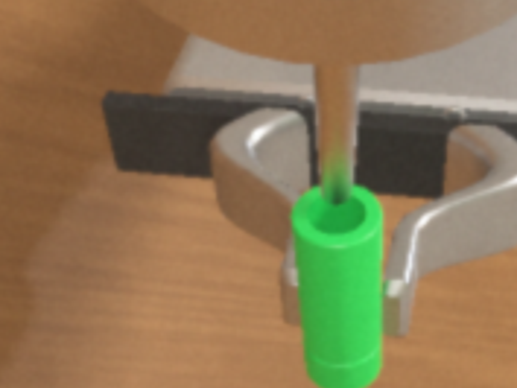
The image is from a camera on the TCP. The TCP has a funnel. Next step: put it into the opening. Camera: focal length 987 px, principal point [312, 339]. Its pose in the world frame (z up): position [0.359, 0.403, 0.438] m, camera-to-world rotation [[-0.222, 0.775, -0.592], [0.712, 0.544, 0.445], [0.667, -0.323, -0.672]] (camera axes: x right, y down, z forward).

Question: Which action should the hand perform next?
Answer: Tilt the funnel's tail end 20° away from the camera, pivoting on its tip. Move the funnel 1.7 mm towards the camera. Then guide it straight in.
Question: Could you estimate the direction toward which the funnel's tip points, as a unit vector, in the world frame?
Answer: [-0.33, 0.60, -0.72]
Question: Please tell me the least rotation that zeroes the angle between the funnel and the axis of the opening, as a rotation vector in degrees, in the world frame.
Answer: [6, -14, -14]
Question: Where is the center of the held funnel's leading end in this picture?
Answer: [336, 190]
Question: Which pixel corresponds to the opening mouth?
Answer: [336, 213]
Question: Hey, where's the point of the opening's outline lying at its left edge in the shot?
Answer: [306, 214]
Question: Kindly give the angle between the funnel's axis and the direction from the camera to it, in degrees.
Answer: 26°
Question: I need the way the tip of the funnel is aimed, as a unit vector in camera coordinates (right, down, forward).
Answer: [0.02, 0.30, 0.95]
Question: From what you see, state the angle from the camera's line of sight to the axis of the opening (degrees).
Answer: 45°
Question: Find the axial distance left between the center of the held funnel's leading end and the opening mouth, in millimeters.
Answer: 3.9 mm
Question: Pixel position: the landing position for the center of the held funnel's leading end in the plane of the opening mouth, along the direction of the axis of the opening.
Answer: [336, 206]
